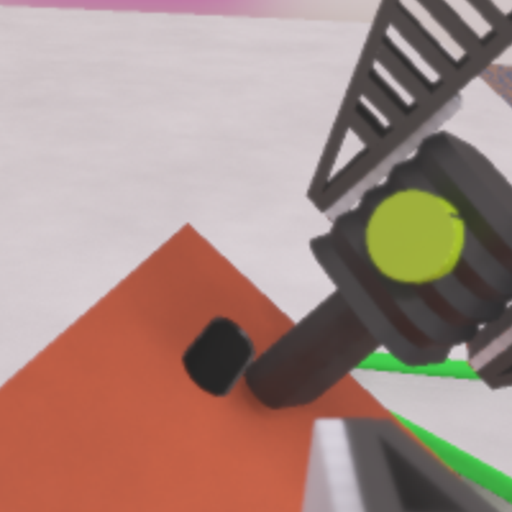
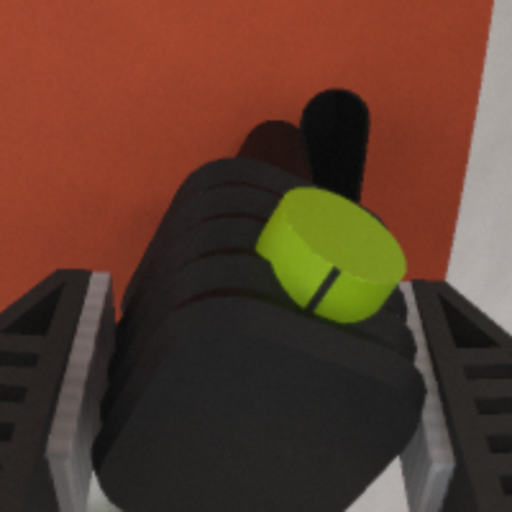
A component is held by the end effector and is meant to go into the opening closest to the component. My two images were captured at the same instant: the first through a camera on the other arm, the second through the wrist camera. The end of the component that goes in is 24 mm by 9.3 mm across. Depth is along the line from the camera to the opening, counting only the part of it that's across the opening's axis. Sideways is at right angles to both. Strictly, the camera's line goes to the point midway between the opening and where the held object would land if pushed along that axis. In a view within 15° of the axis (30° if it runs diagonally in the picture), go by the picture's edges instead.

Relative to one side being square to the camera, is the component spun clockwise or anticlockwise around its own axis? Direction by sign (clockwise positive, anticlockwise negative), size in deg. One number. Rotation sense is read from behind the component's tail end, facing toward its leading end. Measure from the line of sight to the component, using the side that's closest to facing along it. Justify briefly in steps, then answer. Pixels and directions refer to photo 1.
Across its leading end, its midline runs from (264, 368) to (292, 407)
Square to the camera, that would run from (262, 368) to (293, 406)
So it's rolled about 13° clockwise
Answer: 13
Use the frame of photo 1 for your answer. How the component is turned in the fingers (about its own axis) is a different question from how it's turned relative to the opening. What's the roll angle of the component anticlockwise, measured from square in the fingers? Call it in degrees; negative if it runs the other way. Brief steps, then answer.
Across its leading end, its midline runs from (264, 368) to (292, 407)
Square in the fingers, that would run from (261, 370) to (294, 404)
So it's rolled about 25° clockwise
Answer: -25
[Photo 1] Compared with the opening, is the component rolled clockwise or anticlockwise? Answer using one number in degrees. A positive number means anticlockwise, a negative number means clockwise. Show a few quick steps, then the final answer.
Across its leading end, its midline runs from (264, 368) to (292, 407)
Matched to the opening, that would run from (261, 369) to (294, 405)
So it's rolled about 22° clockwise
Answer: -22
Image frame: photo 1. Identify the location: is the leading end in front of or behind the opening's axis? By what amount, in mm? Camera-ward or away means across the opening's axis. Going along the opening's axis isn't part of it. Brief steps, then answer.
Photo 1: leading end at (278, 387), opening at (220, 354)
Photo 2: leading end at (253, 183), opening at (330, 168)
Let g be the gap along the axis, d the offset away from photo 1's camera, and s the offset downward in photo 1
s ≈ 11.5 mm
In photo 1 it looks 3.3 mm out along the axis: 0.85 g + 0.52 d - 0.02 s = 3.3
In photo 2 it looks -11.5 mm across the axis (right is positive): -0.57 d - 0.82 s = -11.5
Solving: g = 1.9 mm, d = 3.6 mm
Answer: behind, 3.6 mm
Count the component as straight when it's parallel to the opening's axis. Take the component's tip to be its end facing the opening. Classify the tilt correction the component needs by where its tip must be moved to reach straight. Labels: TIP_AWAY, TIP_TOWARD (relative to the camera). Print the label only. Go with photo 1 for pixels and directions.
TIP_AWAY
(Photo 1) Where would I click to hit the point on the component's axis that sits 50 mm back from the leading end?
(492, 206)
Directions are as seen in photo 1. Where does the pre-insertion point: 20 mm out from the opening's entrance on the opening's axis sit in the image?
(290, 284)
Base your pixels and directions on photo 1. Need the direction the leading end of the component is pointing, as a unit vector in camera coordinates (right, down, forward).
[-0.68, 0.64, 0.36]
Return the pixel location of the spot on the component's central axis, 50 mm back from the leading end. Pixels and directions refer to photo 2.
(251, 436)
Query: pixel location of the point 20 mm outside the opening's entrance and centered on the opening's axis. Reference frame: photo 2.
(354, 223)
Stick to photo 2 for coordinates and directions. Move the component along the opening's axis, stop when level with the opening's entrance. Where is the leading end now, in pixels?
(252, 178)
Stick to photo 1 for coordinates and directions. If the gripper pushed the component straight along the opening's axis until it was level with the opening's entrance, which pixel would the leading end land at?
(271, 393)
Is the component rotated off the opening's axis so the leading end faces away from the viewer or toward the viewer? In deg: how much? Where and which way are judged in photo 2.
toward, 6°
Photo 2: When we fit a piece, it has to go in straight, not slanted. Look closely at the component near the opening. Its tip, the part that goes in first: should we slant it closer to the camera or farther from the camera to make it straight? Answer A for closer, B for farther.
B
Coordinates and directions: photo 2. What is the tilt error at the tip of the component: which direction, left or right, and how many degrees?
Right, 7°
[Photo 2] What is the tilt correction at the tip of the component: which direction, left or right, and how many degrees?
Left, 7°
